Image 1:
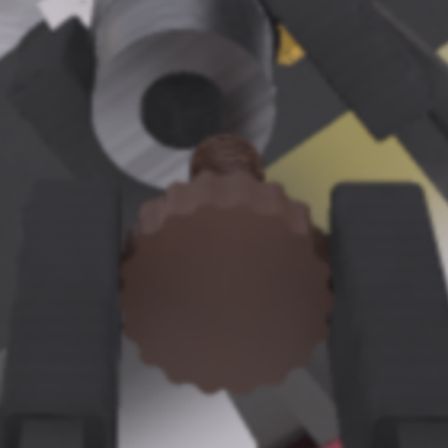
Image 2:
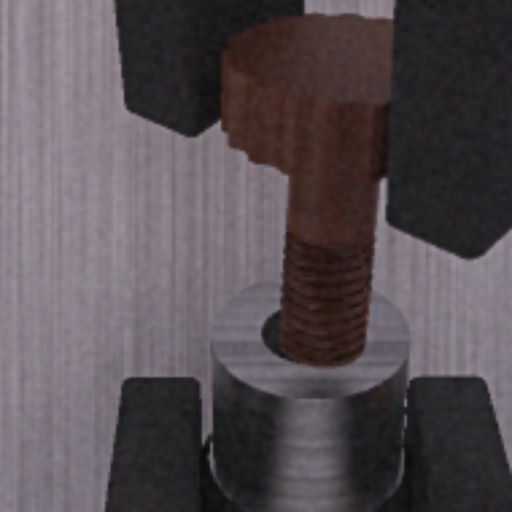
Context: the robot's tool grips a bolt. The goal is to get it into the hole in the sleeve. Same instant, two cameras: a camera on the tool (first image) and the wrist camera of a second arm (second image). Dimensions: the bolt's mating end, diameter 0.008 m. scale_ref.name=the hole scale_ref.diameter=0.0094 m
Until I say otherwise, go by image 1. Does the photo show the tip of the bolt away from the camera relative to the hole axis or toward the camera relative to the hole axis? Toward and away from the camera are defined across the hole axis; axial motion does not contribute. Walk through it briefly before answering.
Image 1: tip at [226, 167], hole at [183, 111]
Image 2: tip at [322, 344], hole at [310, 333]
Let g be the gap along the axis, d the offset away from image 1's camera, and s the offset to the right in image 1
s ≈ 4.5 mm
In image 1 it looks 5.7 mm out along the axis: 0.46 g + 0.89 d - 0.03 s = 5.7
In image 2 it looks -1.0 mm out along the axis: 0.79 g - 0.51 d - 0.35 s = -1.0
Solving: g = 3.7 mm, d = 4.6 mm
=> Away

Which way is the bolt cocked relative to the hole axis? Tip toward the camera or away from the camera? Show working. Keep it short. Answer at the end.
If it were straight, the bolt would be seen about 30° from end-on
It's seen about 25° from end-on
Its rear end leans 30 - 25 = 5° toward the camera, so its tip points away from the camera
=> Away
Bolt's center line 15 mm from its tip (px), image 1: [226, 233]
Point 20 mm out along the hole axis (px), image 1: [181, 211]
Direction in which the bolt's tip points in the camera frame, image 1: [0.07, -0.33, 0.94]
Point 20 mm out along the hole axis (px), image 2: [315, 152]
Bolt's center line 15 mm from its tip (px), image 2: [332, 197]
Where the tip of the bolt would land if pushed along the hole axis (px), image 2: [320, 376]
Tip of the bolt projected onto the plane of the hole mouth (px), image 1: [226, 149]
